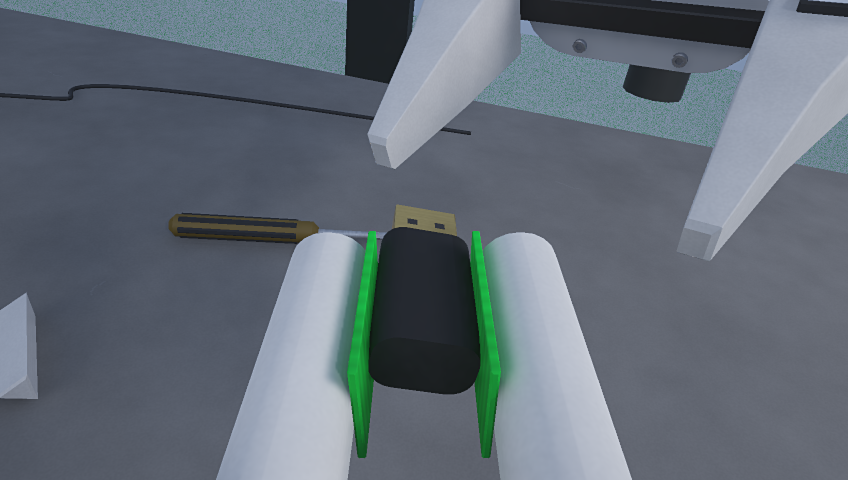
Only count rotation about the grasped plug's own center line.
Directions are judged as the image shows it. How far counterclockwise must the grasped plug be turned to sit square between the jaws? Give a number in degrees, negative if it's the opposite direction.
11.4

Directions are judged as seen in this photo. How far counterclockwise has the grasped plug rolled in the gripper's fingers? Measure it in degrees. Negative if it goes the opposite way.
-11.4

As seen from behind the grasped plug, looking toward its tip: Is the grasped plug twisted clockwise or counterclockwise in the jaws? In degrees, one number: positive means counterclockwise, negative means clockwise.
-11.4
